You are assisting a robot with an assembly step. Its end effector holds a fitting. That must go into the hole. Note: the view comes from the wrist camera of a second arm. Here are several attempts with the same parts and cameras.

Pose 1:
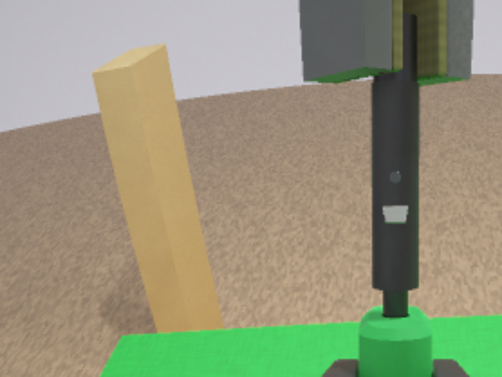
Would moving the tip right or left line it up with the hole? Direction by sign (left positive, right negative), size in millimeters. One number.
0
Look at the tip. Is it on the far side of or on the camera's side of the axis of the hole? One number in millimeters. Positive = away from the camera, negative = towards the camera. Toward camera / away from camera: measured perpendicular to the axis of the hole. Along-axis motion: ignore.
0
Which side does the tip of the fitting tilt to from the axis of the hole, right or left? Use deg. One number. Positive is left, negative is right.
0

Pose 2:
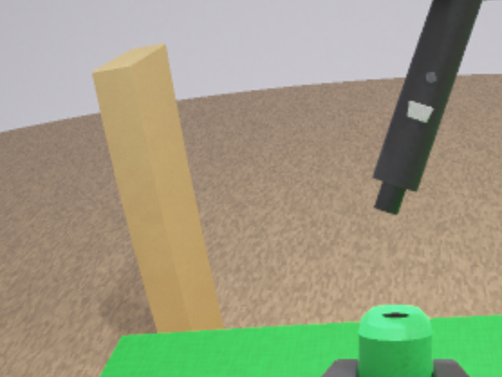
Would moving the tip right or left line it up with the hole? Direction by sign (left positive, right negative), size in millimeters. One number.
-2
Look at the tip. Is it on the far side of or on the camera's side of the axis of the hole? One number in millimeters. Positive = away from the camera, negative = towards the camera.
+1
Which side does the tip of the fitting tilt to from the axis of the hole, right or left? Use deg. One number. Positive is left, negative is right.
+18

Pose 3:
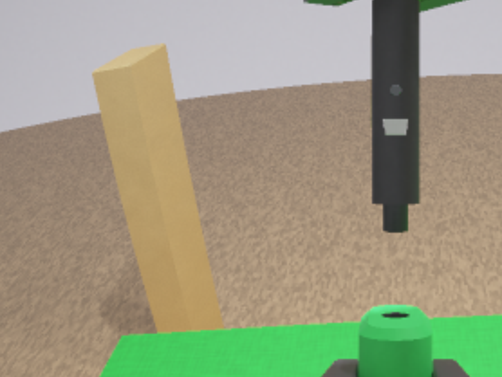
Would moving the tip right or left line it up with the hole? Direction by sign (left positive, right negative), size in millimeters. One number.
0
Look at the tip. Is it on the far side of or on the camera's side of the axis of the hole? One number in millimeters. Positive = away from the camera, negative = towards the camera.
0
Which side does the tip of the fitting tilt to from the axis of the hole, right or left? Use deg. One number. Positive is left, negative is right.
0

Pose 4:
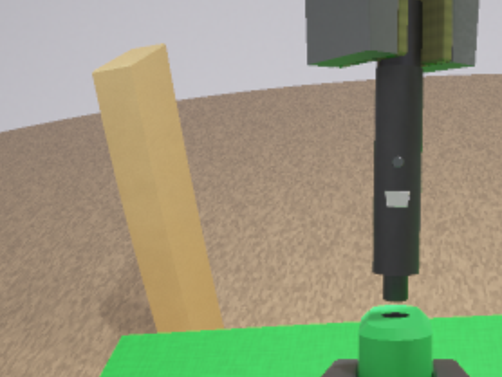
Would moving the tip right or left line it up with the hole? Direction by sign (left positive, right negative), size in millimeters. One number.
0
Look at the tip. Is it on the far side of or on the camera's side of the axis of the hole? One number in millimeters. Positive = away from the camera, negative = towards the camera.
0
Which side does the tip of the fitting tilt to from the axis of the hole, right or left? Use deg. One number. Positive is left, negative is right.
+1

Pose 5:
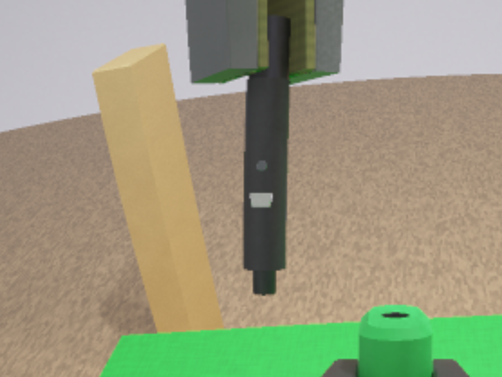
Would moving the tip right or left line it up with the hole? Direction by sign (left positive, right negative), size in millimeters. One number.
-26
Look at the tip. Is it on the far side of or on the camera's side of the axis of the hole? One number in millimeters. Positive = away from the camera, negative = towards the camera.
+12
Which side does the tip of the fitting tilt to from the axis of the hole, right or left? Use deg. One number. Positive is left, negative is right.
+2

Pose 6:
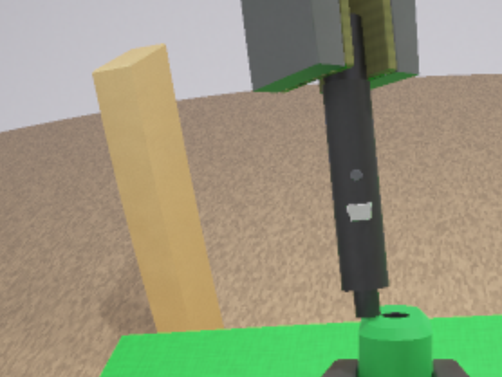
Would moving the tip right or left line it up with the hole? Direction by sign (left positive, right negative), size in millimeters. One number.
-5
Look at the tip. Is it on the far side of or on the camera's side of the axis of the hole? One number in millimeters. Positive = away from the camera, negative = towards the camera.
-3
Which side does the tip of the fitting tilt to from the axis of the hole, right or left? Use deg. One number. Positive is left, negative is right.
-5

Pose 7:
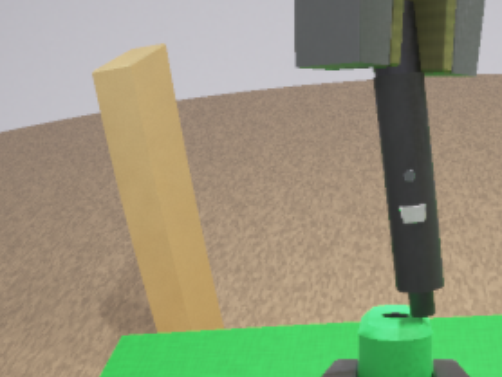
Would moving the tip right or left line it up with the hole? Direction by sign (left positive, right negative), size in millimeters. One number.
+5
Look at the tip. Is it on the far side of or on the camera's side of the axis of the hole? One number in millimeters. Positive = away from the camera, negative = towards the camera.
-4
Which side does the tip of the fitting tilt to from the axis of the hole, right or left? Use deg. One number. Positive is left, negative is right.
-6
